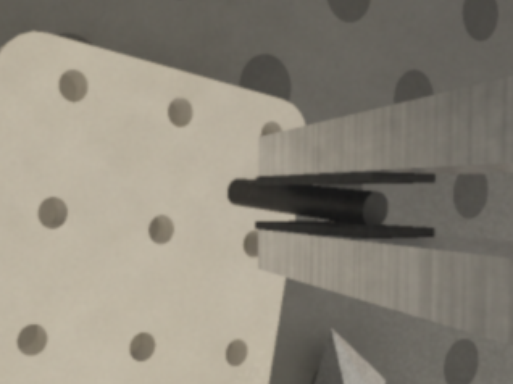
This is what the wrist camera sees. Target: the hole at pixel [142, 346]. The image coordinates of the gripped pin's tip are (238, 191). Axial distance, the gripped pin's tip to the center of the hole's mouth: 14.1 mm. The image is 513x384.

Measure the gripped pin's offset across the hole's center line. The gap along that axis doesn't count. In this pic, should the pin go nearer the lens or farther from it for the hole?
Nearer
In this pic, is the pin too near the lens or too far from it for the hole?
Too far
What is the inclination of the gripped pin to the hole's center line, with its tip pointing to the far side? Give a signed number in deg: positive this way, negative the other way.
-3
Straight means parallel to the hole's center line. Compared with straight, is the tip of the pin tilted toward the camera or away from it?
The tip is tilted 3° toward the camera.
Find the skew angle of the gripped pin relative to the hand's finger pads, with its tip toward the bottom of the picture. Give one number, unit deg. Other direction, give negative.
-5
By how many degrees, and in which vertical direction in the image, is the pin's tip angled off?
2° up
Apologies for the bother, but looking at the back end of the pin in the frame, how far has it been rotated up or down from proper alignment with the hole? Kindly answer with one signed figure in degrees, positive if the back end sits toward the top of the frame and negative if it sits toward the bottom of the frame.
-2°
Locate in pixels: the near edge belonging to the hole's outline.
(130, 344)
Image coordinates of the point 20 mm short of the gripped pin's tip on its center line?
(317, 202)
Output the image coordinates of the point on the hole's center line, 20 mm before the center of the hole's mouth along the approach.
(195, 377)
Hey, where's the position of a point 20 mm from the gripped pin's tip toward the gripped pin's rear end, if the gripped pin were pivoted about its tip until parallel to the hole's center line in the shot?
(314, 196)
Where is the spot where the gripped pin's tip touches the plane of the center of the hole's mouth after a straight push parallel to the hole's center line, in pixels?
(196, 189)
